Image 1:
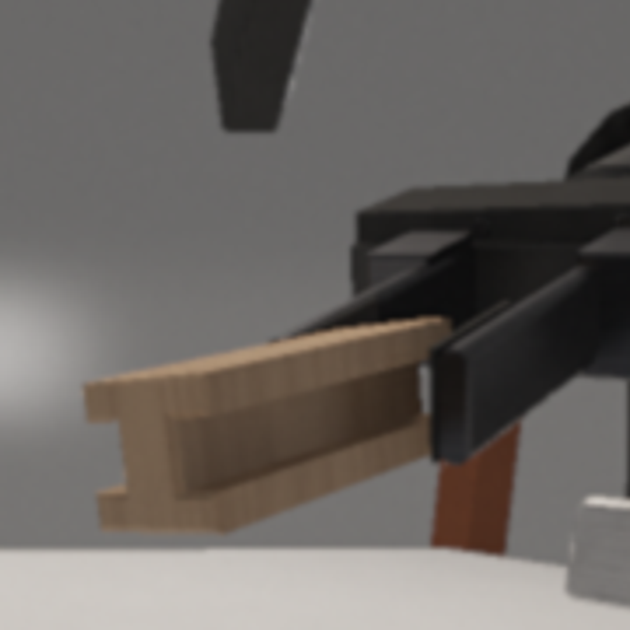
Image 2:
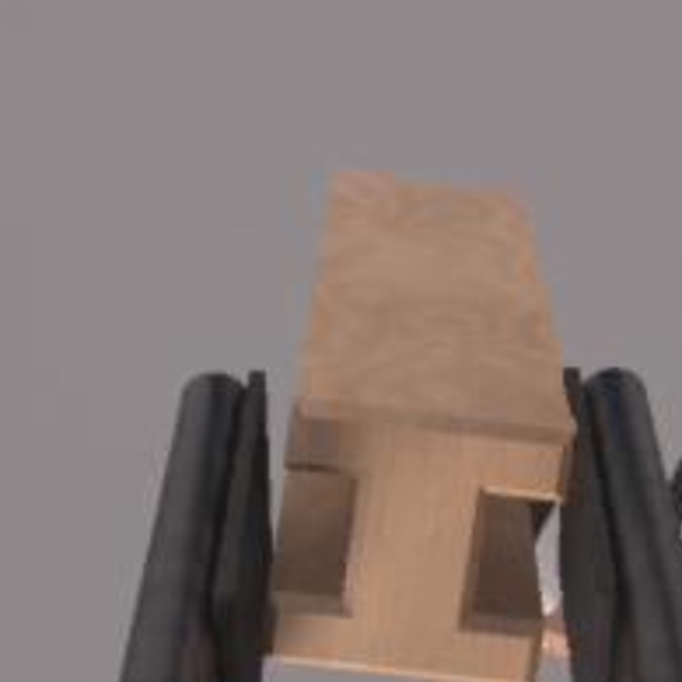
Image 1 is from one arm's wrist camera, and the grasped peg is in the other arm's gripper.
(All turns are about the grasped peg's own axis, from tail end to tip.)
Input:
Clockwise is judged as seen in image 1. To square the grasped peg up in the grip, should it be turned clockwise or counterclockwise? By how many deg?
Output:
8° clockwise

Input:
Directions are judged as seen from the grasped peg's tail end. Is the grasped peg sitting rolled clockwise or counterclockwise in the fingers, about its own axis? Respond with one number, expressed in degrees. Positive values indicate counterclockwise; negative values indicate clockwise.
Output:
-8

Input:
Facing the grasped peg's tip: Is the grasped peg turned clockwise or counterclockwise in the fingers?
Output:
counterclockwise
